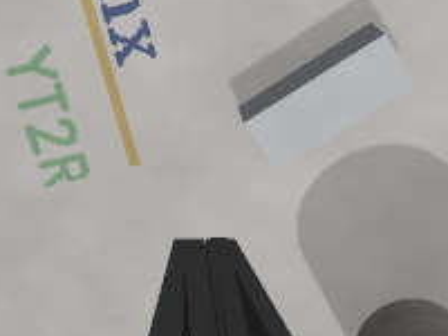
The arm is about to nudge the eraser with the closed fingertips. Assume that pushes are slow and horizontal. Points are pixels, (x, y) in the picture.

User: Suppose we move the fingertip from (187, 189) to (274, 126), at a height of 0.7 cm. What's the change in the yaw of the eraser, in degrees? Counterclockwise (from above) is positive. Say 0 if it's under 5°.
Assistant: 0
